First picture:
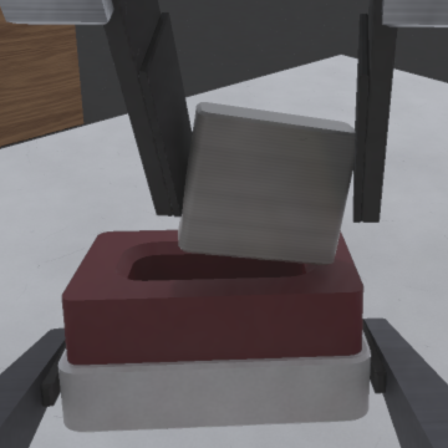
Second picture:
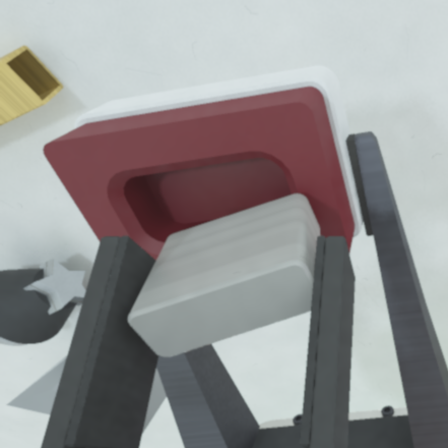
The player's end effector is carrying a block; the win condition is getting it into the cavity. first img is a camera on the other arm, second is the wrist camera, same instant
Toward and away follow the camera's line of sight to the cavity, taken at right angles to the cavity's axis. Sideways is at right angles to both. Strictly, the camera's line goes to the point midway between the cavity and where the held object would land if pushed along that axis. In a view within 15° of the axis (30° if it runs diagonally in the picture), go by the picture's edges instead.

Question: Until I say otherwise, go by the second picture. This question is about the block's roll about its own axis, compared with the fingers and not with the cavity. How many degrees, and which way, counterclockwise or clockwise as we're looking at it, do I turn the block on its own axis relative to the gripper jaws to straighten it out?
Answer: 15.0 degrees clockwise
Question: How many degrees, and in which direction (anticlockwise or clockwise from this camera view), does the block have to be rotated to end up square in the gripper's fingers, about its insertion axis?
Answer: 15.0°, clockwise
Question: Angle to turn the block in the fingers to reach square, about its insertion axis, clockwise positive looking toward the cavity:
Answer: +15.0°
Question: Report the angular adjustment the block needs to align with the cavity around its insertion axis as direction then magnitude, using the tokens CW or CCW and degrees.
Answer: CW 6.3
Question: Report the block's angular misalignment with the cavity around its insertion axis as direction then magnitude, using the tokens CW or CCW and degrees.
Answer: CCW 6.3
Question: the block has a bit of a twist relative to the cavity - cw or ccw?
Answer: ccw
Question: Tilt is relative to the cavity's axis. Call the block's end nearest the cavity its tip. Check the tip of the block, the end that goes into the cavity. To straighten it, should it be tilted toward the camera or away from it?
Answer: Toward the camera
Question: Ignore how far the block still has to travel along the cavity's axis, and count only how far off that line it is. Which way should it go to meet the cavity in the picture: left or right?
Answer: Left
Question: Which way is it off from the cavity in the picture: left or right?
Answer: Right
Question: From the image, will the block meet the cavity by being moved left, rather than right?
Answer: Yes
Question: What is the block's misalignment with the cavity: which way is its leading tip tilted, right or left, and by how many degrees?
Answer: Left, 7.6 degrees
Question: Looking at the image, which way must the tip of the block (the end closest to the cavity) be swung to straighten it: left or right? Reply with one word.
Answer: right
